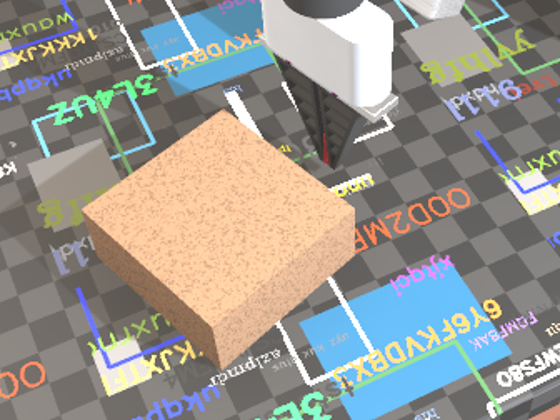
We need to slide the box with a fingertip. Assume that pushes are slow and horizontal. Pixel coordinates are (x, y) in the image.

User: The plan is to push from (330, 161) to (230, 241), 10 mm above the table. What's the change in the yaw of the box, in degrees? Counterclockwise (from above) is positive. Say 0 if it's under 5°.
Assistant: 0
